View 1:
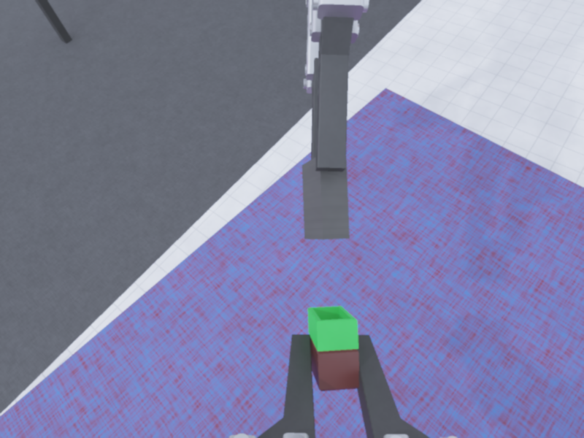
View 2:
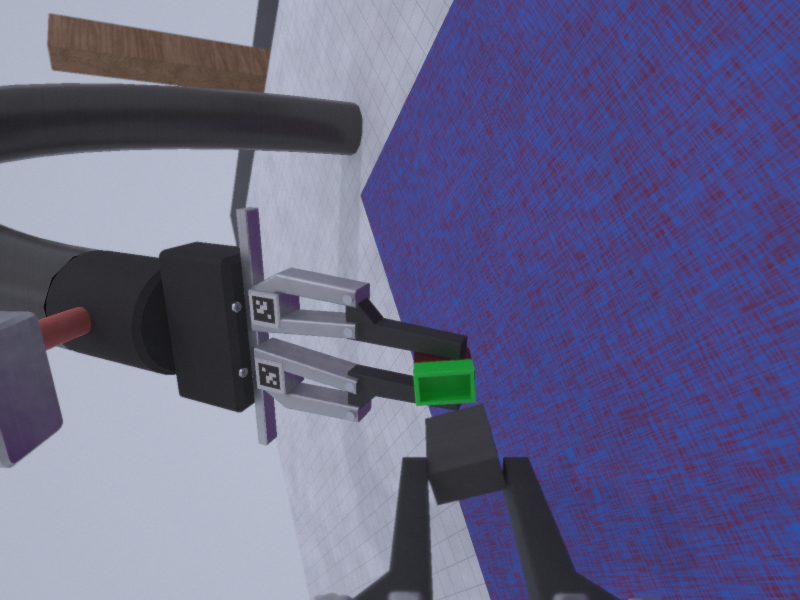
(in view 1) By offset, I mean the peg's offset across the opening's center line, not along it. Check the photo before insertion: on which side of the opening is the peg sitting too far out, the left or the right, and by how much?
The left, 0.8 mm
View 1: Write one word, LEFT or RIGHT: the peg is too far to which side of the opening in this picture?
LEFT
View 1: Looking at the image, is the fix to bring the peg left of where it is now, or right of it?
The fix is to bring it right.
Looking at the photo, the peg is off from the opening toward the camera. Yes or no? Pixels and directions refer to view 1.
No
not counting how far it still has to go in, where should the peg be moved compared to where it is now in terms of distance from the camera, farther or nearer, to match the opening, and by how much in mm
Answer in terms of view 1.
nearer, 2.8 mm
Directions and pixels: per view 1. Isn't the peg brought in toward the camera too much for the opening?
No
